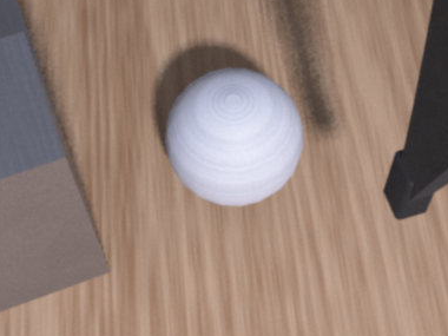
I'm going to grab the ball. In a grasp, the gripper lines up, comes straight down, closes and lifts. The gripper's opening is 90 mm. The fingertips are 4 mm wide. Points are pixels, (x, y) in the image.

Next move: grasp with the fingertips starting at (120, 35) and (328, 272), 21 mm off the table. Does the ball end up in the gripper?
Yes.
